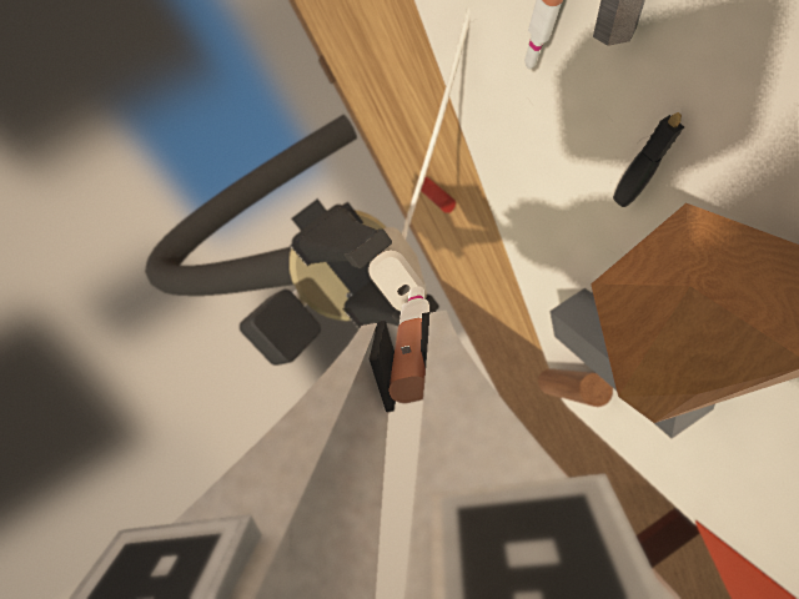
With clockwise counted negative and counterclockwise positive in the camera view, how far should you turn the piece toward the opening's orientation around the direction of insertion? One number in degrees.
+18°

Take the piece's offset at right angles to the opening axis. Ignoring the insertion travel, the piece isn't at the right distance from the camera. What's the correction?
Move it farther from the camera.

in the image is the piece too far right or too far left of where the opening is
too far right

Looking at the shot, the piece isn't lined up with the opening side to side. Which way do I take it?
Left

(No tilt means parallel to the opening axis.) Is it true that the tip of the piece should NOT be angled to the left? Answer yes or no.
no

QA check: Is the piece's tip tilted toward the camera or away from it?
The tip is tilted 4° toward the camera.

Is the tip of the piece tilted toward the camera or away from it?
toward

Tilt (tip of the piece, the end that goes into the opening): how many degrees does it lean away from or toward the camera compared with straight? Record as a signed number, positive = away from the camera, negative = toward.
-4°
